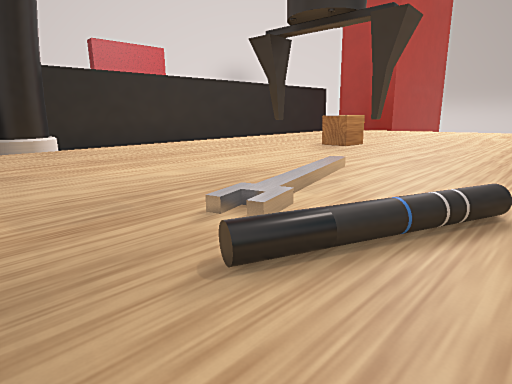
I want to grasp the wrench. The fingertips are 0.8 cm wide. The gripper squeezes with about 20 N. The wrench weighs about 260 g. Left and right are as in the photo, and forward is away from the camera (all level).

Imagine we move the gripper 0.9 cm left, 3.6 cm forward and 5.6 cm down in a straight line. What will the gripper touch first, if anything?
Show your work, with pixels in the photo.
Path of the gripper's tip: (322, 119) to (304, 175)
Height above the table: 4.6 cm to -1.0 cm
After 5.7 cm, a finger hits the table at (270, 163).
Answer: The table
